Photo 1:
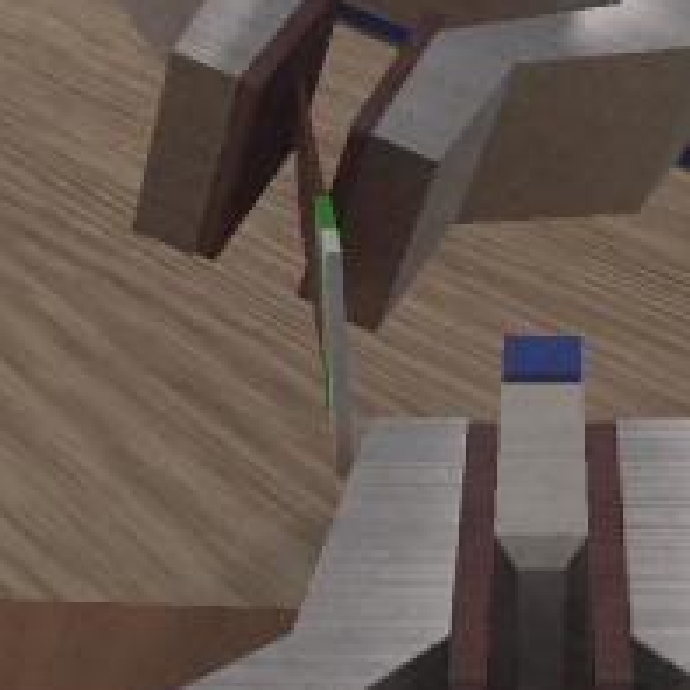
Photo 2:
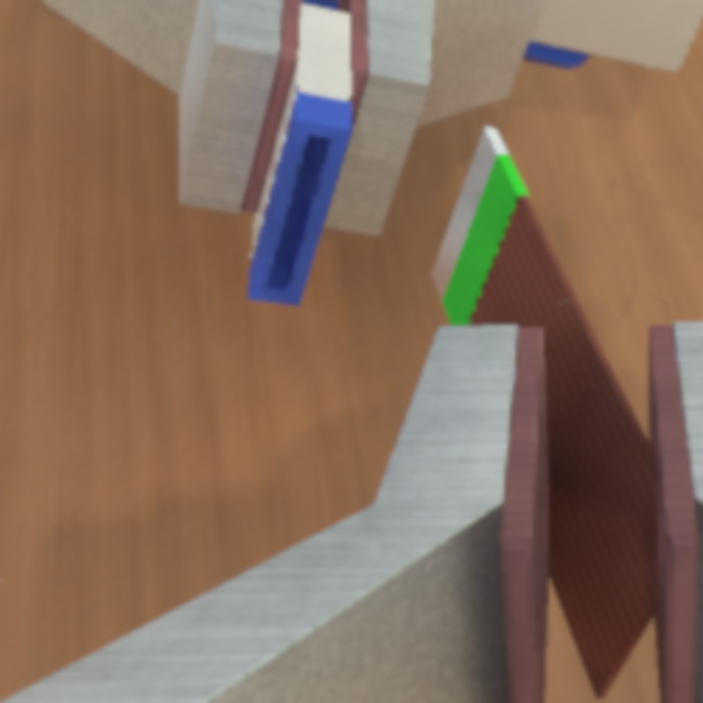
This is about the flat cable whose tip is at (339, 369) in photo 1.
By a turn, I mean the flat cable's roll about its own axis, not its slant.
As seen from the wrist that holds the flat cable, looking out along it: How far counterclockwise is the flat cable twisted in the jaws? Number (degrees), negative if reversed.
-22
